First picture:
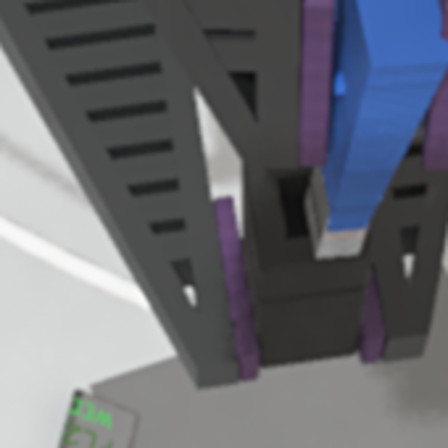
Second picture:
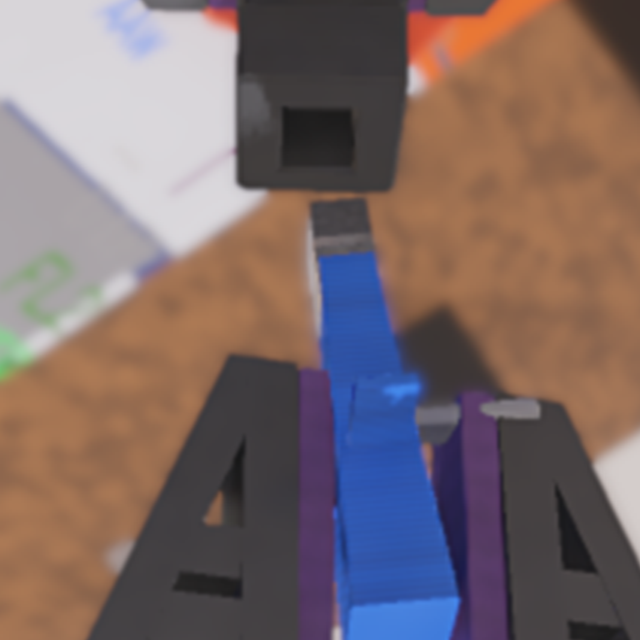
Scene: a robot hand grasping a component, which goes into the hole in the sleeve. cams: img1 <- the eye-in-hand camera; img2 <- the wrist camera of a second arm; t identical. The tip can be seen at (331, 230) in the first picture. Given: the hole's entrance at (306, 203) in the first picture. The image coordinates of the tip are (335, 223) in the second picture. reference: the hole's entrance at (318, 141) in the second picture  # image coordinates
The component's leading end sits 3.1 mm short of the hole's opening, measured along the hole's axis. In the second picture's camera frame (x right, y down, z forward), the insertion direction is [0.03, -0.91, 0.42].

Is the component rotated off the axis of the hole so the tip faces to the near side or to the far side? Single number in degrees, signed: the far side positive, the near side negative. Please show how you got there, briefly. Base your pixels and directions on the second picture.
If it were straight, the component would be seen about 58° from end-on
It's seen about 55° from end-on
Its rear end leans 58 - 55 = 3° to the near side, so its tip points to the far side
Answer: 3
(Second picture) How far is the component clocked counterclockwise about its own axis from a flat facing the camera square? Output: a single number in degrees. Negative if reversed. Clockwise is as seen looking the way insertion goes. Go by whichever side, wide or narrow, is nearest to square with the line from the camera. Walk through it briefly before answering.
Across its tip, its midline runs from (306, 225) to (365, 220)
Square to the camera, that would run from (306, 227) to (364, 218)
So it's rolled about 7° clockwise
Answer: -7
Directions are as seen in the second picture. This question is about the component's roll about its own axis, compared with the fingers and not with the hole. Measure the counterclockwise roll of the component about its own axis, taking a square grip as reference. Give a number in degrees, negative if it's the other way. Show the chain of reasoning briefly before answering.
Across its tip, its midline runs from (306, 225) to (365, 220)
Square in the fingers, that would run from (307, 221) to (363, 224)
So it's rolled about 13° counterclockwise
Answer: 13
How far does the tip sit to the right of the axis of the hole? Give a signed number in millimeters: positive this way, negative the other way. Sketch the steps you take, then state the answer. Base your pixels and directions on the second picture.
Tip at (335, 223), hole at (318, 141)
Gap along the axis ≈ 3.1 mm
Pushed straight in, it lands at (335, 183)
Its miss has a component of 17.7 px right
Scale that way ≈ 15.14 px/mm
Offset = 17.7 / 15.14 = 1.2 mm
Answer: 1.2
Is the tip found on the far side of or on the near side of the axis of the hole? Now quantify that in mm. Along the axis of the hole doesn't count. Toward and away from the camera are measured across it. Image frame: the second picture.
far side, 4.9 mm
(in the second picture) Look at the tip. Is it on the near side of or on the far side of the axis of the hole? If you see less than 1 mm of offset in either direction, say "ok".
far side
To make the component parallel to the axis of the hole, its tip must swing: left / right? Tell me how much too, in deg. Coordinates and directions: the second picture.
right, 7 deg
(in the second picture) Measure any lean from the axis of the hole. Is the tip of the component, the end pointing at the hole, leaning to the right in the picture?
No
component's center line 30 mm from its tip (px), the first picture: (397, 3)
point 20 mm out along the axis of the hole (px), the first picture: (316, 79)
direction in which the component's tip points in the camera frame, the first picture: [-0.07, 0.35, 0.93]
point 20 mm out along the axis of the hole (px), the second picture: (315, 418)
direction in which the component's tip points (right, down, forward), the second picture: [-0.09, -0.88, 0.47]
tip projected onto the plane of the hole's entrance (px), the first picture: (329, 246)
